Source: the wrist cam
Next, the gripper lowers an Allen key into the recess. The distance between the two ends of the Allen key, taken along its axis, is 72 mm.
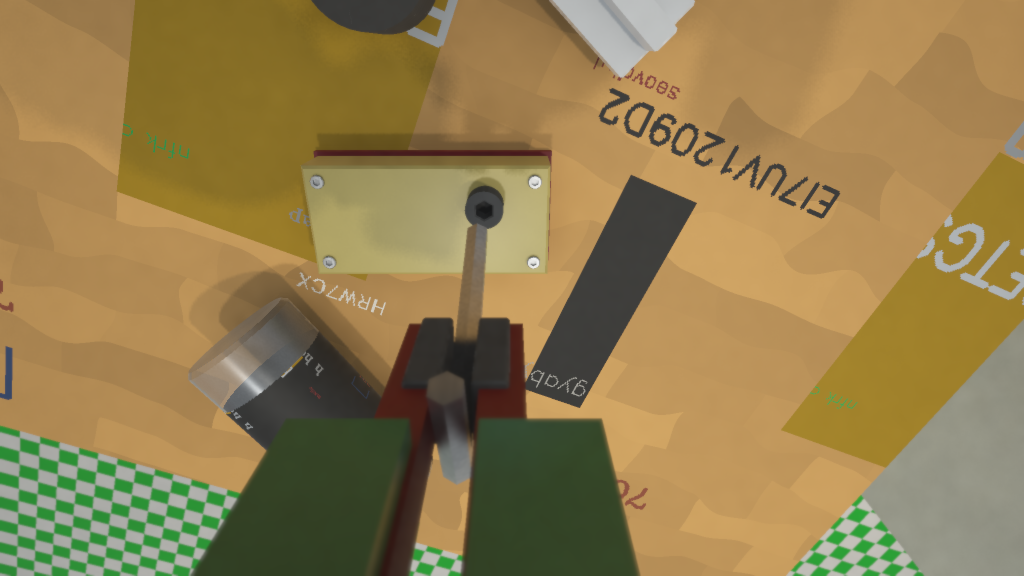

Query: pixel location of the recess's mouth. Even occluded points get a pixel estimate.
(484, 210)

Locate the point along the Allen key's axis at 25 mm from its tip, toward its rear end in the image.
(472, 294)

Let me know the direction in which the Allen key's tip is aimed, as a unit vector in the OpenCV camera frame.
[0.01, -0.71, 0.71]

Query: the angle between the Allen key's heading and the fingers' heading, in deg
20

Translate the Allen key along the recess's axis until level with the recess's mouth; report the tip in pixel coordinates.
(483, 199)

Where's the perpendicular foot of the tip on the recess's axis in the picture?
(478, 244)

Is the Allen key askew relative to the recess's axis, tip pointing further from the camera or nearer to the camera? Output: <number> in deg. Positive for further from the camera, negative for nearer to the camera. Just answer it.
-20

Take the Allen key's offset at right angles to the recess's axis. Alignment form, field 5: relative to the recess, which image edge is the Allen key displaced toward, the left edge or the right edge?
Left edge

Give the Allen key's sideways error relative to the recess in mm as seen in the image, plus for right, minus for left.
-0.8 mm

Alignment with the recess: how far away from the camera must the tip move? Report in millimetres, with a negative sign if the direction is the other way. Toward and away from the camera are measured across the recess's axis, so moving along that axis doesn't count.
3.8

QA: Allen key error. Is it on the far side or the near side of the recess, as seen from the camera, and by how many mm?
Near side, 3.8 mm
